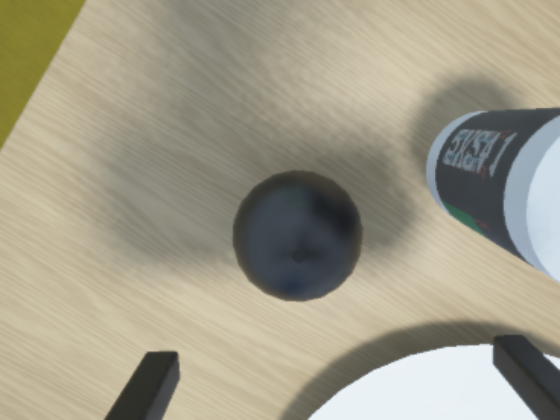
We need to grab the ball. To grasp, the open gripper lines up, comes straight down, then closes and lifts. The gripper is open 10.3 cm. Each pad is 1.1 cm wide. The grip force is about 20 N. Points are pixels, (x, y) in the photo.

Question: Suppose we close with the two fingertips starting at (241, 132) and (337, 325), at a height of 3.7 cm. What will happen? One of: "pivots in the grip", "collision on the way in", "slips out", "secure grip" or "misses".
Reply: secure grip
